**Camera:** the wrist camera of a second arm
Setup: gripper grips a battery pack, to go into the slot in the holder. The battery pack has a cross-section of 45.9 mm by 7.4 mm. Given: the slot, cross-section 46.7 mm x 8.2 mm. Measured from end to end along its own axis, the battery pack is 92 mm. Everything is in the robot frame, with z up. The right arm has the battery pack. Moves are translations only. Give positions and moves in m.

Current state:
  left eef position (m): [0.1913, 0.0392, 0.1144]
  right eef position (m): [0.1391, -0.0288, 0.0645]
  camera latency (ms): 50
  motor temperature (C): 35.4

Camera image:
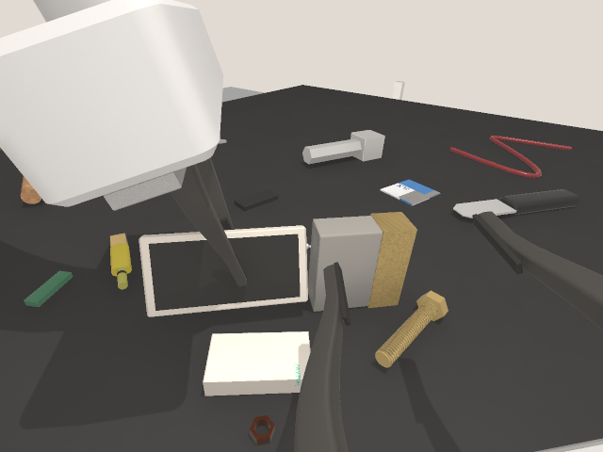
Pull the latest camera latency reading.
50 ms
